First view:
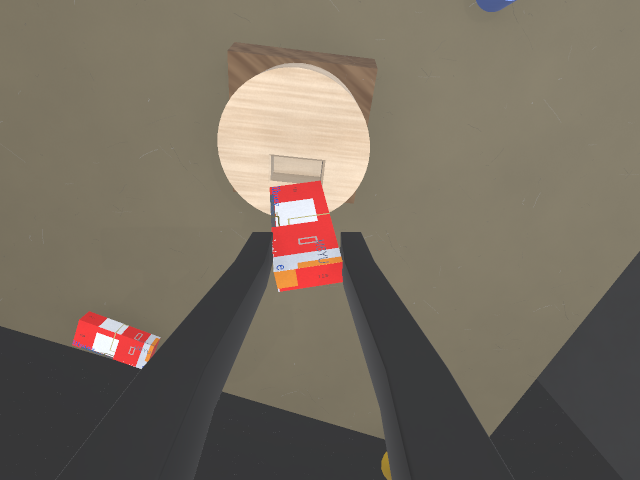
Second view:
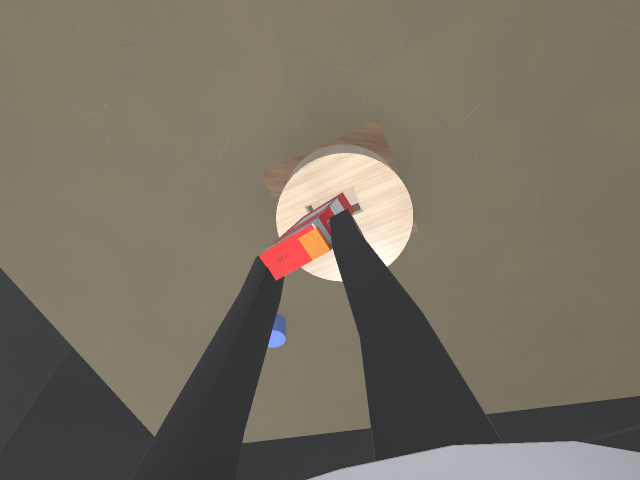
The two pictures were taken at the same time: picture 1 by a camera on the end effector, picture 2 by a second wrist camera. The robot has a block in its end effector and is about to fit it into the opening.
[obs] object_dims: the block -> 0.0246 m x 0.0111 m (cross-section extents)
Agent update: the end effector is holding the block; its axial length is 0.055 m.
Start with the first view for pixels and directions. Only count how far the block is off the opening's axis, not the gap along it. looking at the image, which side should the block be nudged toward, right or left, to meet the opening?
left
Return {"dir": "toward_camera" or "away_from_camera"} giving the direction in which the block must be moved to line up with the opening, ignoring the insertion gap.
{"dir": "toward_camera"}
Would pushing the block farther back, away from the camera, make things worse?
Yes
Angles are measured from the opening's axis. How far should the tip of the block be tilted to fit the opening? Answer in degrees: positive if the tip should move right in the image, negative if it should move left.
+10°
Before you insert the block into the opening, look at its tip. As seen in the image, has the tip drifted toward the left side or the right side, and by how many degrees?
The left side, 10 degrees
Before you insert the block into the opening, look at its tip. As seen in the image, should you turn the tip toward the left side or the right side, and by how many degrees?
The right side, 10 degrees
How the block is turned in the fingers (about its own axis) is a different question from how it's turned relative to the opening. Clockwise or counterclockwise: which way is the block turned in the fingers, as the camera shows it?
counterclockwise
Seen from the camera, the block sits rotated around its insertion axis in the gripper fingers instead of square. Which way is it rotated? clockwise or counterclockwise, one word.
counterclockwise
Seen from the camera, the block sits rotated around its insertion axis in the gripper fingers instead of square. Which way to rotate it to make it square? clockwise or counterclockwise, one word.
clockwise
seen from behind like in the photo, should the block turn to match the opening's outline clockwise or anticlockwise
clockwise
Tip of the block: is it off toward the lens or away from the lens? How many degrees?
Toward the lens, 8°
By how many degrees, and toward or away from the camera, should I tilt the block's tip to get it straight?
8 degrees, away from the camera.
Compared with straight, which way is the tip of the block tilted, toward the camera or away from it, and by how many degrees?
Toward the camera, 8°
